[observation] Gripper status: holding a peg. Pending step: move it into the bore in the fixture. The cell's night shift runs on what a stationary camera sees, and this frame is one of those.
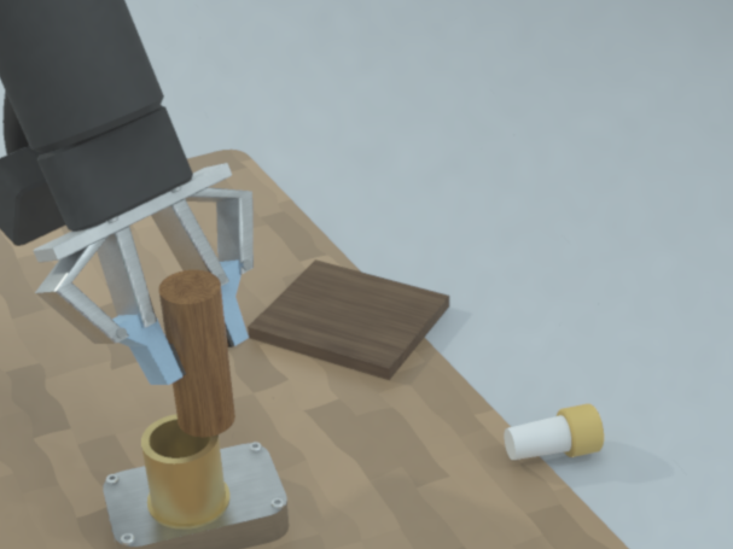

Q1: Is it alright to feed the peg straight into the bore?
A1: Not yet. Move the peg 13.2 mm to the left and 9.9 mm nearer to the camera. Then slide it straight in.

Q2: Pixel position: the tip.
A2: (206, 418)

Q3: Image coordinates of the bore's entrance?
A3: (179, 438)

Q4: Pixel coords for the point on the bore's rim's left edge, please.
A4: (148, 442)

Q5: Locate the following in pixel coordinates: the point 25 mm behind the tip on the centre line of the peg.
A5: (201, 375)

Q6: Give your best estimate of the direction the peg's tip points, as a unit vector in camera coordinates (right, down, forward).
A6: [0.03, 0.79, 0.62]

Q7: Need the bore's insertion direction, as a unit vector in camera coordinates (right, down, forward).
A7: [0.03, 0.79, 0.62]

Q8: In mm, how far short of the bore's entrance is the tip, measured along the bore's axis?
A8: 1.1 mm

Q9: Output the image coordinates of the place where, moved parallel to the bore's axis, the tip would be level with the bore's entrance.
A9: (206, 420)

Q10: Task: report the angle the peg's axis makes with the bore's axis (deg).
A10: 0
